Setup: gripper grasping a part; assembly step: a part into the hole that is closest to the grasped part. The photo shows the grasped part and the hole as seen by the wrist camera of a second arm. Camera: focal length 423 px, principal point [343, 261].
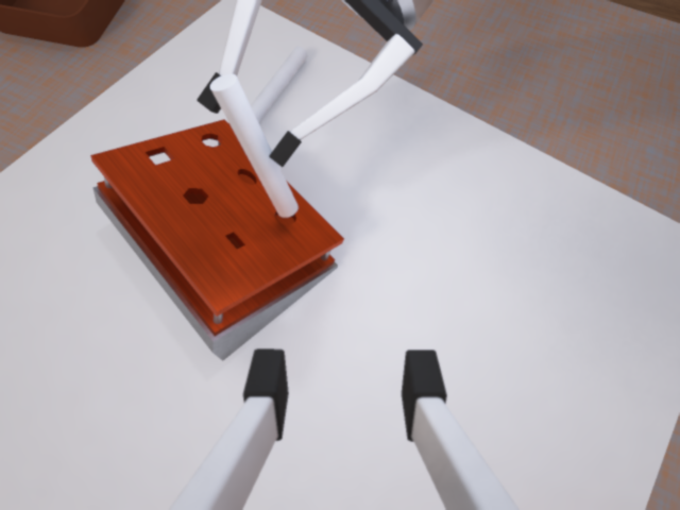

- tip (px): [288, 209]
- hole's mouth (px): [285, 216]
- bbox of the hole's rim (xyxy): [274, 208, 296, 224]
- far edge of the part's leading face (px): [289, 201]
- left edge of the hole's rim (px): [274, 213]
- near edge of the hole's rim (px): [283, 224]
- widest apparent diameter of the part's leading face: 21 px
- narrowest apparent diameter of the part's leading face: 14 px
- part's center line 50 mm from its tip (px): [255, 144]
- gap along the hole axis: 9 mm
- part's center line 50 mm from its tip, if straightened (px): [304, 143]
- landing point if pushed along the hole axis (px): [285, 219]
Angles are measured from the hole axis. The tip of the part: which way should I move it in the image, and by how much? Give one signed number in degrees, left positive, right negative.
29°
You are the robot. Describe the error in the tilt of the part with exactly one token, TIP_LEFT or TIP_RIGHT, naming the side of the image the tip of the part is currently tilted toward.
TIP_RIGHT
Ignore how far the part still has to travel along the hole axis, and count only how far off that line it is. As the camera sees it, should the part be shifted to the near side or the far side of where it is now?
the far side
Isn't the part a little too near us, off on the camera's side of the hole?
Yes
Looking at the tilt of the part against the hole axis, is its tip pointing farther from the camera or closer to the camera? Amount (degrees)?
farther, 5°
